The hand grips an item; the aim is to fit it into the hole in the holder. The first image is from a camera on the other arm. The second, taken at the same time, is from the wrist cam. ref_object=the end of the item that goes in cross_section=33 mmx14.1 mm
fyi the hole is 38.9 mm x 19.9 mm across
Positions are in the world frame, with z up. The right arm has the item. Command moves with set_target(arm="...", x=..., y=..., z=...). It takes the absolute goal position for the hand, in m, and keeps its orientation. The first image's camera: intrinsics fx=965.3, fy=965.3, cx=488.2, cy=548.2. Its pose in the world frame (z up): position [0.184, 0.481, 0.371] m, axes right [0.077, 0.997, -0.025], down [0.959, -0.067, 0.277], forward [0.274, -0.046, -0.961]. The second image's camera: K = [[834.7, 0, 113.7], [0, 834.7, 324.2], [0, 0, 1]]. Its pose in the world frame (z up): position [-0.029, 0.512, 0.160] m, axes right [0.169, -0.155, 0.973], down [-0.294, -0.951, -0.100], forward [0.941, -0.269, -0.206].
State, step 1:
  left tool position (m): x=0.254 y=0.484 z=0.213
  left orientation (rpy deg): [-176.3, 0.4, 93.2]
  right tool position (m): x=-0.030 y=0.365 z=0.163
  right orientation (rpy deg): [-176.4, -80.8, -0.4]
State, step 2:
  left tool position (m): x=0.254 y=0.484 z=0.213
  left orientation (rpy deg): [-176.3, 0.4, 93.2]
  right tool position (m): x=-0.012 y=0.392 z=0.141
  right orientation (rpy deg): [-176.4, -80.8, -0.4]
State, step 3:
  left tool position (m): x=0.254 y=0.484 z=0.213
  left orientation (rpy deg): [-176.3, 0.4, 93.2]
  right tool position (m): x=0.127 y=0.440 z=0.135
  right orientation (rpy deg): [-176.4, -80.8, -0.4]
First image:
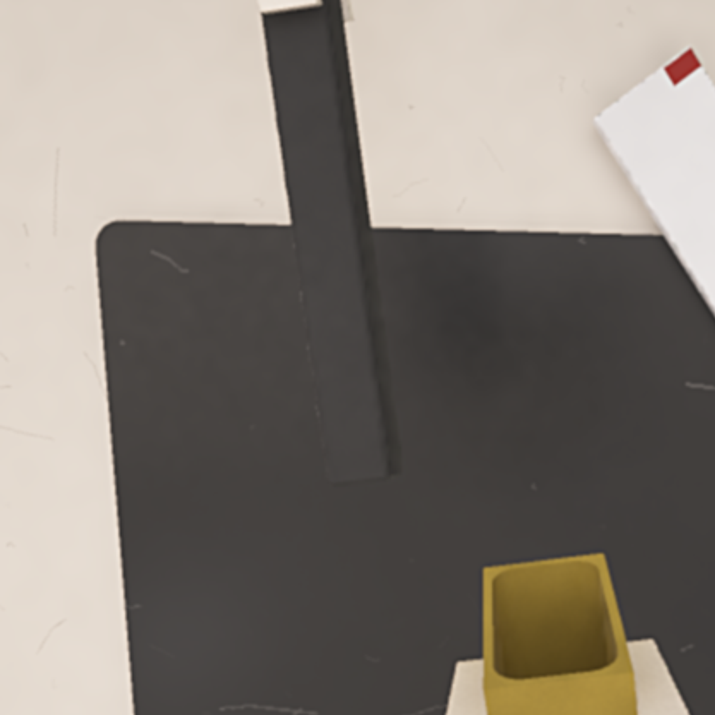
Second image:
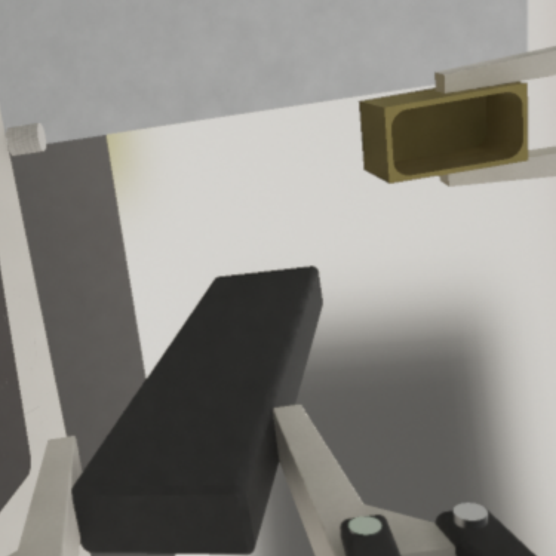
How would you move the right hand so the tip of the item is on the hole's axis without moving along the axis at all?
set_target(arm="right", x=0.135, y=0.478, z=0.196)
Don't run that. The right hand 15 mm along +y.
set_target(arm="right", x=0.127, y=0.455, z=0.135)
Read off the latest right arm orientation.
[-176.4, -80.8, -0.4]
